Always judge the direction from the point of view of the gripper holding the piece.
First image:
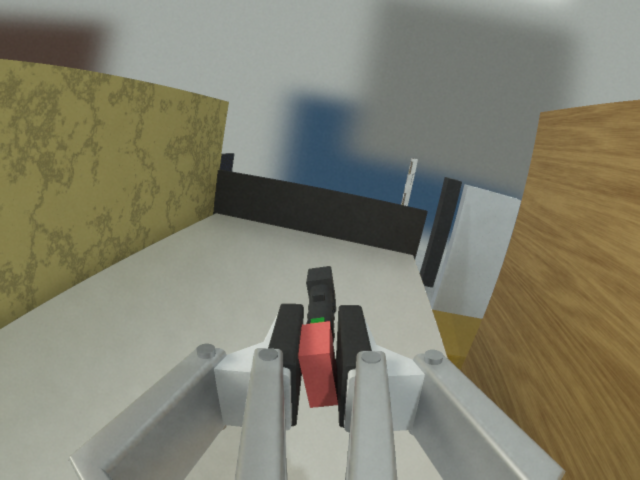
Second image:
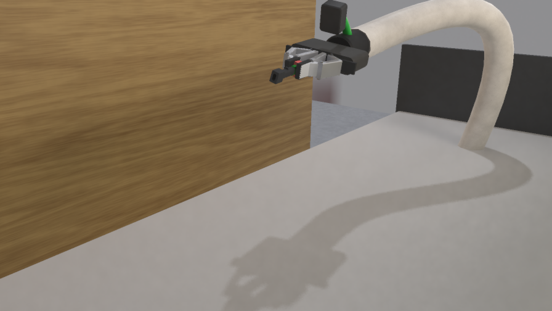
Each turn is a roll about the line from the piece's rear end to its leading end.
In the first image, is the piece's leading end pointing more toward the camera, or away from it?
Away

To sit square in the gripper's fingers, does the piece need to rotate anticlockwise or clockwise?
Clockwise
